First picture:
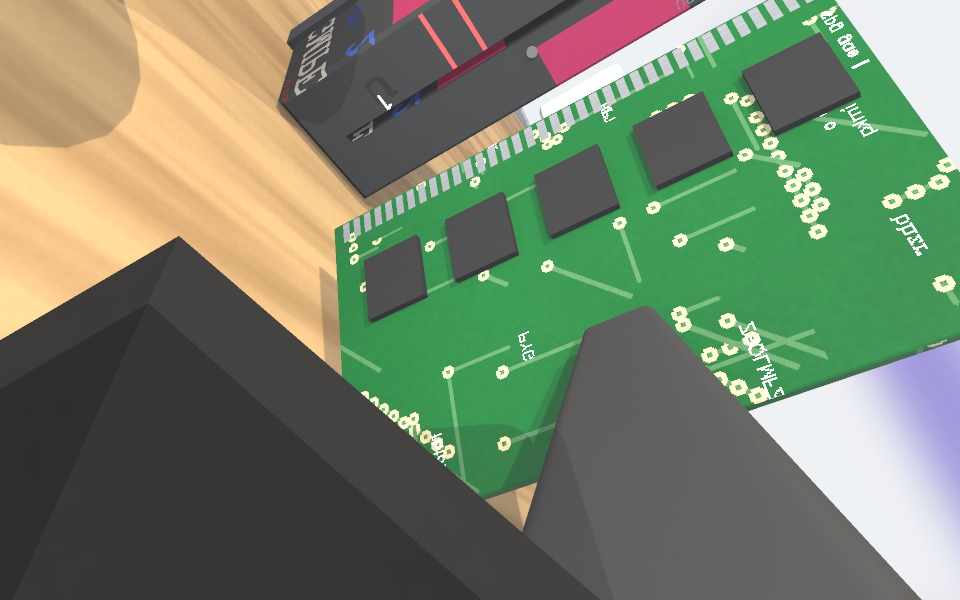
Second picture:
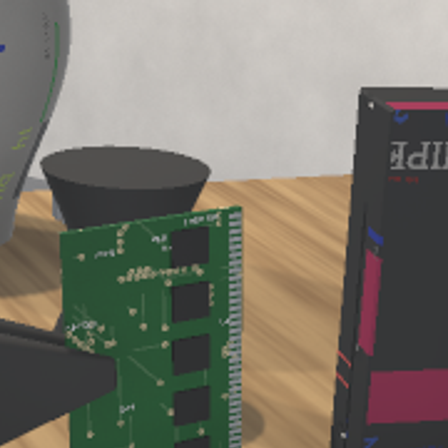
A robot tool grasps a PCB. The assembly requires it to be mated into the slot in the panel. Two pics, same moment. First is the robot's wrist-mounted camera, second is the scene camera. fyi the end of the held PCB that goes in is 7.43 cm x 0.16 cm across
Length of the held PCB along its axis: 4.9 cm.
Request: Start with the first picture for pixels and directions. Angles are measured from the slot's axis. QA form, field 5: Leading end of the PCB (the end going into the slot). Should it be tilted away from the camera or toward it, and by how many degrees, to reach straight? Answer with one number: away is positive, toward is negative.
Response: 15°

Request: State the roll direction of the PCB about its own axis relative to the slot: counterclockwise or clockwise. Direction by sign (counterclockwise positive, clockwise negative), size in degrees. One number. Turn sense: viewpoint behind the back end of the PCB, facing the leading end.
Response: 0
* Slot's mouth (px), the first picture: [521, 33]
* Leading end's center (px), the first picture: [547, 120]
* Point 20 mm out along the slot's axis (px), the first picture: [536, 85]
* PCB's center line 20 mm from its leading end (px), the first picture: [579, 229]
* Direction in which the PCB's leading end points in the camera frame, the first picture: [-0.15, -0.82, 0.55]
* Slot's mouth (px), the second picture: [353, 343]
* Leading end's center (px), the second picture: [240, 347]
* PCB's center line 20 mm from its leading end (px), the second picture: [172, 360]
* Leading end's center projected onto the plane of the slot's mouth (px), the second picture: [354, 343]
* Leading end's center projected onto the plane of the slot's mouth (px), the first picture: [521, 33]
